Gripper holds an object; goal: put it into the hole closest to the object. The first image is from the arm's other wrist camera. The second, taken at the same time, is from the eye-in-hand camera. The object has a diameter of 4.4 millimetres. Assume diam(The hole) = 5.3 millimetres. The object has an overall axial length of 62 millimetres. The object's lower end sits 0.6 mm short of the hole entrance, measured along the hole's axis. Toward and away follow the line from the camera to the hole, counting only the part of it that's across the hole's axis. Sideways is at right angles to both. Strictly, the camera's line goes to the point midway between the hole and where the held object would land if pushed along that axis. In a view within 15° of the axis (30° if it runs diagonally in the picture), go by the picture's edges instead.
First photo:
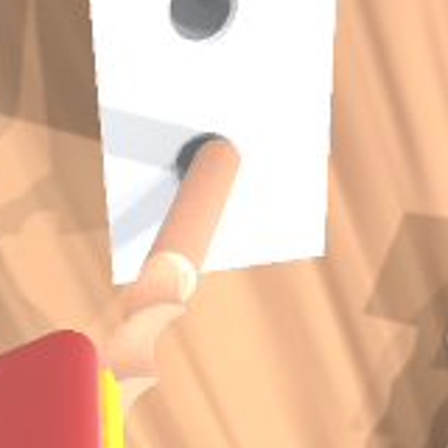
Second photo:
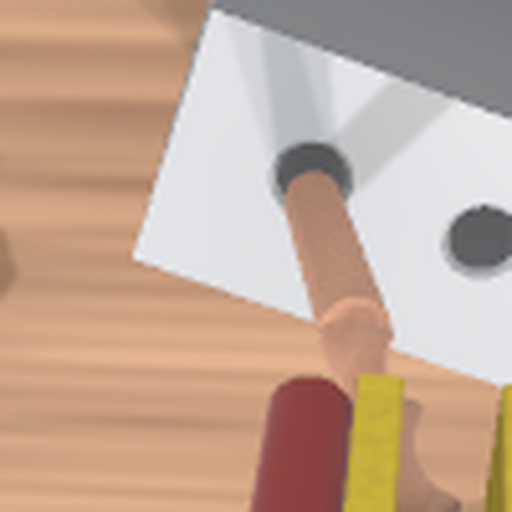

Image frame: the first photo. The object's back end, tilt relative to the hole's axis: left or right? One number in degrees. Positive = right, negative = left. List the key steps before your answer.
Leading end at [217, 161]
30 mm back along its center line: [160, 293]
If it were straight, that would be at [257, 315]
The difference has a component of 88.5 px left
At about 14.13 px/mm, that's 88.5 / 14.13 = 6.3 mm
Its back end leans asin(6.3 / 30) = 12° that way, so its leading end points right
Final answer: -12

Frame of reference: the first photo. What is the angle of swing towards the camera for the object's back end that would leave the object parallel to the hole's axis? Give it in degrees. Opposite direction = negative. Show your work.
Leading end at [217, 161]
30 mm back along its center line: [160, 293]
If it were straight, that would be at [257, 315]
The difference has a component of 44.3 px closer to the camera
At about 11.92 px/mm, that's 44.3 / 11.92 = 3.7 mm
Its back end leans asin(3.7 / 30) = 7° that way, so its leading end points farther from the camera
Final answer: -7

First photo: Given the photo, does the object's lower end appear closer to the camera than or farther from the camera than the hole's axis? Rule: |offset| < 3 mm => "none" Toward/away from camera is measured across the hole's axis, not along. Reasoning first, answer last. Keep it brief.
The first photo: leading end at [217, 161], hole at [204, 166]
The second photo: leading end at [311, 199], hole at [311, 179]
Let g be the gap along the axis, d the offset away from the first photo's camera, and s the offset to the right in the first photo
s ≈ 1.2 mm
In the first photo it looks 0.0 mm out along the axis: 0.38 g + 0.92 d - 0.01 s = 0.0
In the second photo it looks 1.4 mm out along the axis: 0.45 g - 0.02 d + 0.89 s = 1.4
Solving: g = 0.7 mm, d = -0.3 mm
Final answer: none

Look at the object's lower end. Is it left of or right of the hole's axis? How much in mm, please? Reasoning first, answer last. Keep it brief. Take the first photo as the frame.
Leading end at [217, 161], hole at [204, 166]
Gap along the axis ≈ 0.6 mm
Pushed straight in, it lands at [216, 159]
Its miss has a component of 14.0 px right
Scale that way ≈ 11.28 px/mm
Offset = 14.0 / 11.28 = 1.2 mm
Final answer: right, 1.2 mm

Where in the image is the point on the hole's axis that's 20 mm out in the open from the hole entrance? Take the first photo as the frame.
[226, 260]

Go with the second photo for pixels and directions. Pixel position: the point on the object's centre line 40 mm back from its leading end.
[383, 417]

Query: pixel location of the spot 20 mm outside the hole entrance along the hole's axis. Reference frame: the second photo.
[292, 322]

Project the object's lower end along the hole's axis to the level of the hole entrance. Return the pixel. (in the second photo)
[312, 195]
